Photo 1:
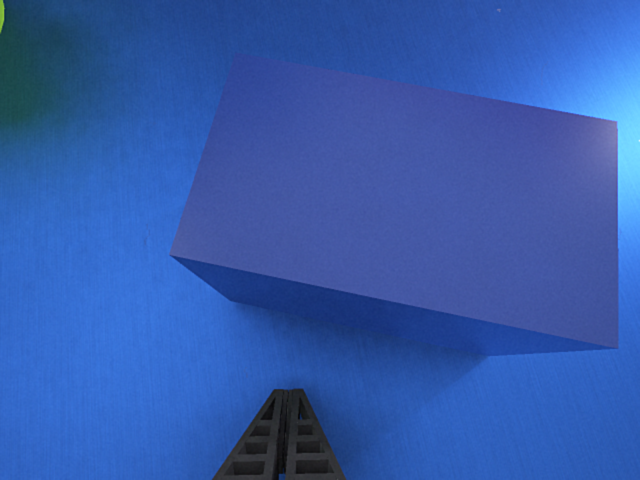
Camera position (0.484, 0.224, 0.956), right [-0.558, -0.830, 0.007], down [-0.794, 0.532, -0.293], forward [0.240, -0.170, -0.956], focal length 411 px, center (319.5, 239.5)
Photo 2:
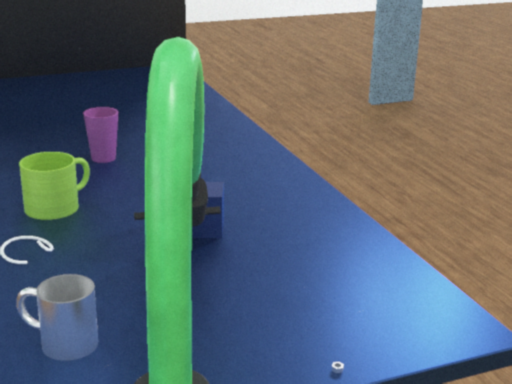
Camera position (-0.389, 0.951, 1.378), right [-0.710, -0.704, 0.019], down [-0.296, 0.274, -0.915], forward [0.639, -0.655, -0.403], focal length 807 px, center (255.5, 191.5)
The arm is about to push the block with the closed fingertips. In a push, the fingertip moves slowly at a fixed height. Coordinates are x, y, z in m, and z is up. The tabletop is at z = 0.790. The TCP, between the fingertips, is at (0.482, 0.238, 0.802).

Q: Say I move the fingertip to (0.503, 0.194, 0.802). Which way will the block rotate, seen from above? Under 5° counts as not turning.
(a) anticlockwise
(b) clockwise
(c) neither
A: c

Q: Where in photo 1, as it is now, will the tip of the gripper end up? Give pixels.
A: (355, 278)

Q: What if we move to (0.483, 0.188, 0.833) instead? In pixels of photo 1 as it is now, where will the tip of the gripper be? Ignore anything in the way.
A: (419, 300)

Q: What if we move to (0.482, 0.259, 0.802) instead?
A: (237, 432)

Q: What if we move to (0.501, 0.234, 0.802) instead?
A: (270, 342)

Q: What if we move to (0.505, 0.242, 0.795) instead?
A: (248, 346)

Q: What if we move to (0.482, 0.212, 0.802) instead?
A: (348, 353)
